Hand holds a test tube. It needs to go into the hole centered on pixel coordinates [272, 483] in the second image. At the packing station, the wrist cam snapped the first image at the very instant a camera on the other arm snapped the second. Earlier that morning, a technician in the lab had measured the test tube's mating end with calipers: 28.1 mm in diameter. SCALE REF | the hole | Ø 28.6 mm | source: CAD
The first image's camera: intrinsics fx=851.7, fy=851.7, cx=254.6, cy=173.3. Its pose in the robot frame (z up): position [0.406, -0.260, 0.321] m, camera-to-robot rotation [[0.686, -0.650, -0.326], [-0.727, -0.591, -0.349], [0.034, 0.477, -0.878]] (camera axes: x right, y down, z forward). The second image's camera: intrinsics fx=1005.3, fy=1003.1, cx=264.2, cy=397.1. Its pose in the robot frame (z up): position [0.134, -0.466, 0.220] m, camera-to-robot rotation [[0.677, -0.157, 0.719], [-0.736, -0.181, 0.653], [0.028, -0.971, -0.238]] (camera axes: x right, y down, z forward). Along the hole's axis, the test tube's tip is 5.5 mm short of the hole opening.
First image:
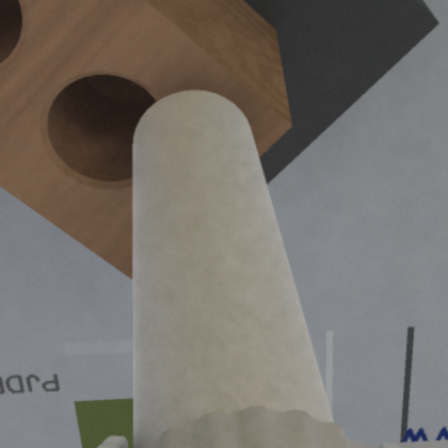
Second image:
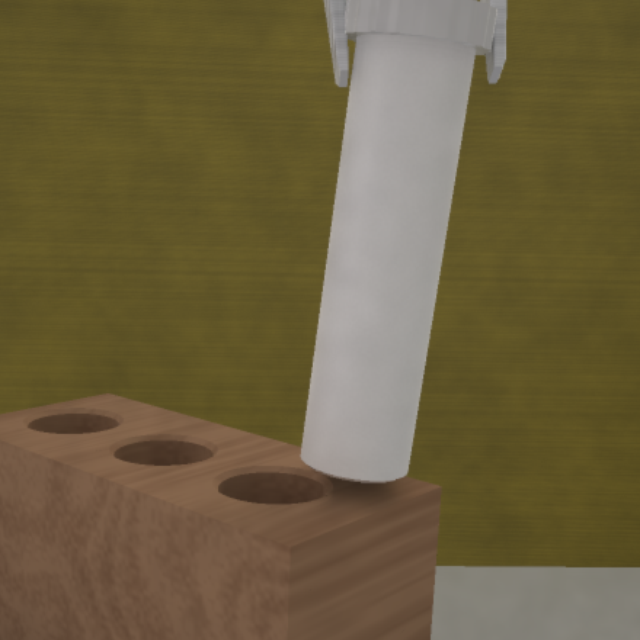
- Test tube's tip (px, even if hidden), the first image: [193, 143]
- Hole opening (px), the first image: [106, 132]
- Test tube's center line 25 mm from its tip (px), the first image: [200, 196]
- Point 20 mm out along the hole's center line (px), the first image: [95, 171]
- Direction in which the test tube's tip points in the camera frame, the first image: [-0.13, -0.47, 0.87]
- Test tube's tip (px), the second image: [353, 466]
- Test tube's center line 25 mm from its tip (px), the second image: [367, 373]
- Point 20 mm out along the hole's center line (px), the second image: [274, 410]
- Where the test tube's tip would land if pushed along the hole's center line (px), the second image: [352, 486]
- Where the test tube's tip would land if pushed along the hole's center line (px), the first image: [193, 133]

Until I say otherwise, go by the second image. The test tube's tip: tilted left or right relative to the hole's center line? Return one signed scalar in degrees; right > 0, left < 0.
-5

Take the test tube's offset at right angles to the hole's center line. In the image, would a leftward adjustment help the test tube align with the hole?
Yes

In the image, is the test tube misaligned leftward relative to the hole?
No
